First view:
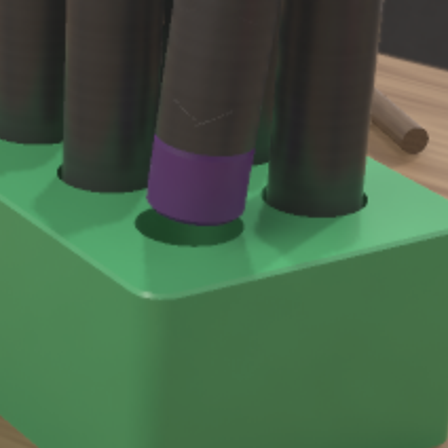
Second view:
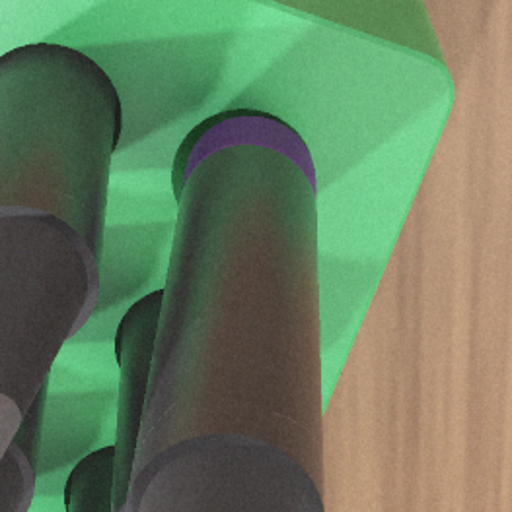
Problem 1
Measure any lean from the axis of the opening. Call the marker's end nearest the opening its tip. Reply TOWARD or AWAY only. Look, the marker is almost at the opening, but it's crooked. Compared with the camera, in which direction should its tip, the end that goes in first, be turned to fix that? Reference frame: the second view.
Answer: TOWARD
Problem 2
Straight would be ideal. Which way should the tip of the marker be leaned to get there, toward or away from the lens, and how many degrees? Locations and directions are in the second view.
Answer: Toward the lens, 4°
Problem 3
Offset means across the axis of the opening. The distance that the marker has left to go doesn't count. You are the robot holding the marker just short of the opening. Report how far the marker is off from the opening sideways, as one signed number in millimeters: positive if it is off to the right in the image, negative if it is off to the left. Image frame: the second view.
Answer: +0.9 mm
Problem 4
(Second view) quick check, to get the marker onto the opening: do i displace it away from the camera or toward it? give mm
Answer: away from the camera, 1.3 mm
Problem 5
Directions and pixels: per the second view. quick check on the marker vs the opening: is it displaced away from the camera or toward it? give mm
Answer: toward the camera, 1.3 mm
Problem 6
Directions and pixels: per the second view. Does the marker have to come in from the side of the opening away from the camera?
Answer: No
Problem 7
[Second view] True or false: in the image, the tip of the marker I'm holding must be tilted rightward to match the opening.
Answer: False
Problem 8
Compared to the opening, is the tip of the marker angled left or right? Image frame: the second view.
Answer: Right.
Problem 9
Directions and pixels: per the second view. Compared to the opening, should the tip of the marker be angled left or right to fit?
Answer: Left.
